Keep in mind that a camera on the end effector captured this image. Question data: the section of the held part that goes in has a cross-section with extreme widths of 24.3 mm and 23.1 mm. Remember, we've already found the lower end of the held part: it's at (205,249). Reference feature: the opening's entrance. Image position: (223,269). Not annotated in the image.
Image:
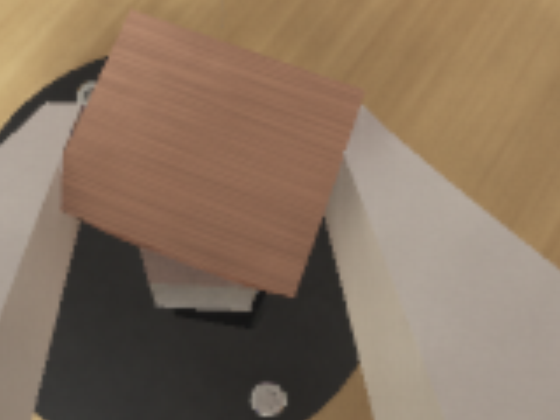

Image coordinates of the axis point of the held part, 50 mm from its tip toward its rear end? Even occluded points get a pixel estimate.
(207,160)
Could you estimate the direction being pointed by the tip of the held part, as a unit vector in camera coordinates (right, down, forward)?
[0.00, 0.45, 0.89]
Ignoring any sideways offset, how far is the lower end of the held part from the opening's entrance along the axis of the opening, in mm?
Unclear from nearly end-on: about 16 to 35 mm. A side view would settle it.
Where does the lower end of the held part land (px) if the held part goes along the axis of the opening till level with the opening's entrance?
(195,274)
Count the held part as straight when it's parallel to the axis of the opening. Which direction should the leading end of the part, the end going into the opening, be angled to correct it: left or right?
left
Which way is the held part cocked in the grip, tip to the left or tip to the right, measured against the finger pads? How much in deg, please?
0 degrees
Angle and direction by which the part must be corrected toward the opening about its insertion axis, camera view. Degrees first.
6° clockwise
